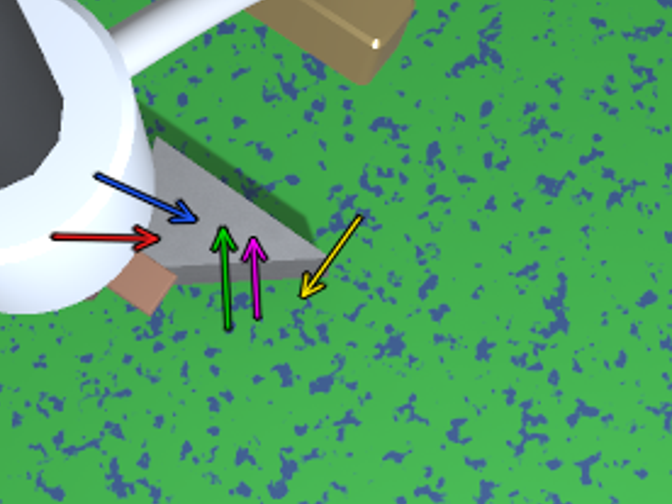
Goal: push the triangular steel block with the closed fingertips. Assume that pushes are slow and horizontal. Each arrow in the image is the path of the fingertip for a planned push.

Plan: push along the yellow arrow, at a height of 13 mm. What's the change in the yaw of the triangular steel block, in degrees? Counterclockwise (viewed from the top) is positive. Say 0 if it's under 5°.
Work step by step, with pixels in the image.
The push goes from (359, 217) to (303, 295).
In the image, it goes mostly down.
The center of mass is at (203, 231).
The push's line passes right of the center of mass.
Pushing down, right of the center of mass, turns it clockwise.
Answer: -22
